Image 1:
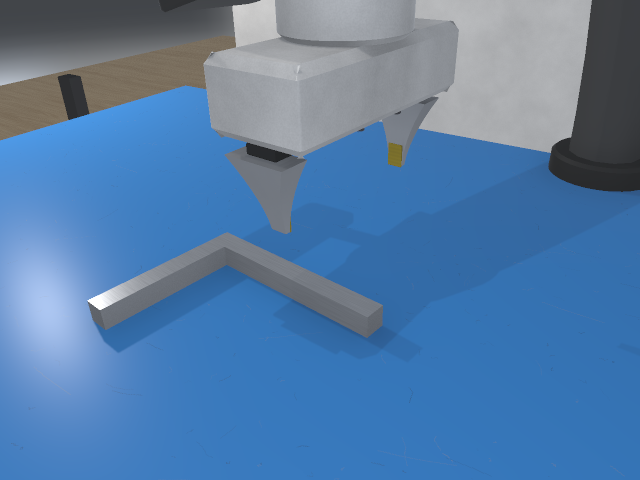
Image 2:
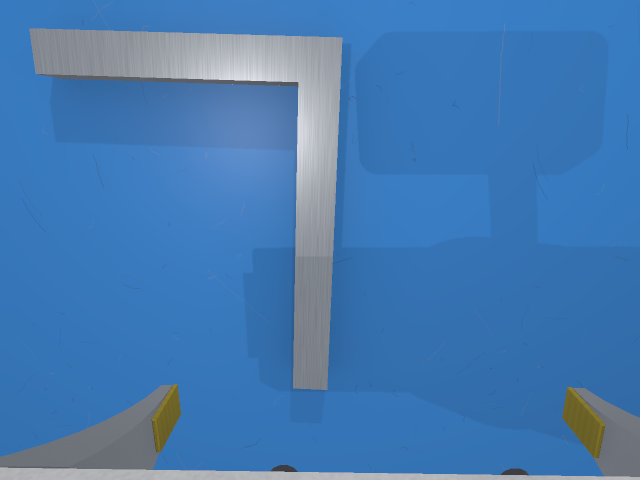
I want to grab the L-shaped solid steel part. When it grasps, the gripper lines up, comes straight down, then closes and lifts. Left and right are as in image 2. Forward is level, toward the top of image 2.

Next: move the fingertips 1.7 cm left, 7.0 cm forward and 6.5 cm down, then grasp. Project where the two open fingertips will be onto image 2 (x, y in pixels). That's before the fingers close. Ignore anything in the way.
(180, 135) and (454, 132)

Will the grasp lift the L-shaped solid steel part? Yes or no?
Yes
